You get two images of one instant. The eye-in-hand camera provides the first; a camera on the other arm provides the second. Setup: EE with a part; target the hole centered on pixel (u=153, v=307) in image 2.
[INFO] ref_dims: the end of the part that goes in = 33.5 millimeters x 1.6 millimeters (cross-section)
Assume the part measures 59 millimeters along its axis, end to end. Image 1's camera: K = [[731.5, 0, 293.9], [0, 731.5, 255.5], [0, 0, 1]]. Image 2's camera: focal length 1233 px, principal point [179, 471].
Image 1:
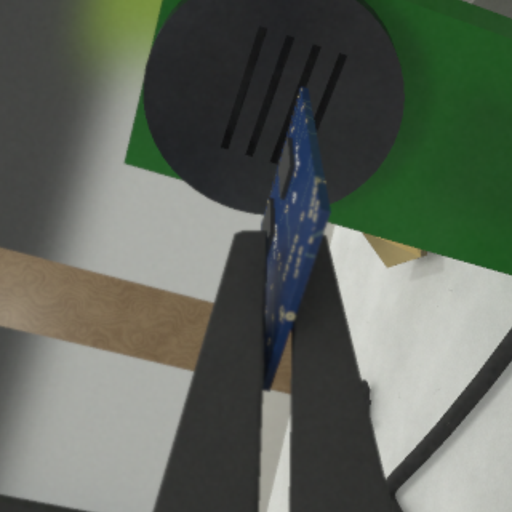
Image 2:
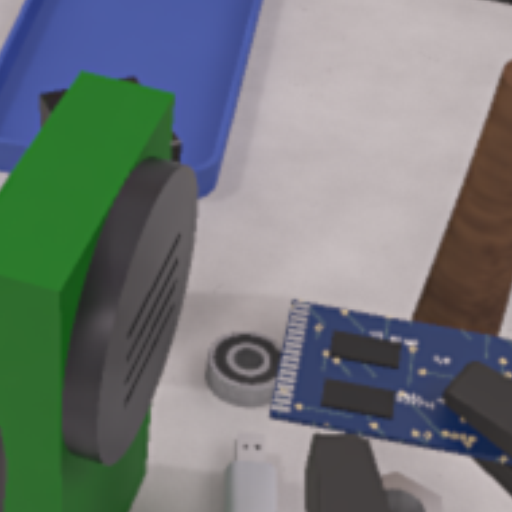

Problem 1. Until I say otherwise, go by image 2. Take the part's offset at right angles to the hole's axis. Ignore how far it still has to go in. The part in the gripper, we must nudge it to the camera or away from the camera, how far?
To the camera, 3.0 mm.

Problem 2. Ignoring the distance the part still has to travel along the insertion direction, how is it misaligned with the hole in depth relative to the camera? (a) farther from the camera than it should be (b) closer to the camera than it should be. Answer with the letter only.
a

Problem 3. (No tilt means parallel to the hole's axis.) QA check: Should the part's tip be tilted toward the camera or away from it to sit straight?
The tip should be tilted 5° away from the camera.

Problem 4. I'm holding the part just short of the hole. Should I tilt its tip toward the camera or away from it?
Away from the camera.

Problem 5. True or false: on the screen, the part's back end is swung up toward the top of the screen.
True

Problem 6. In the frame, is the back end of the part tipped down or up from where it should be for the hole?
up

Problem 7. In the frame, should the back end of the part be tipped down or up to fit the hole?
down

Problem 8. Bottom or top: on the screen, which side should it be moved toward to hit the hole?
top
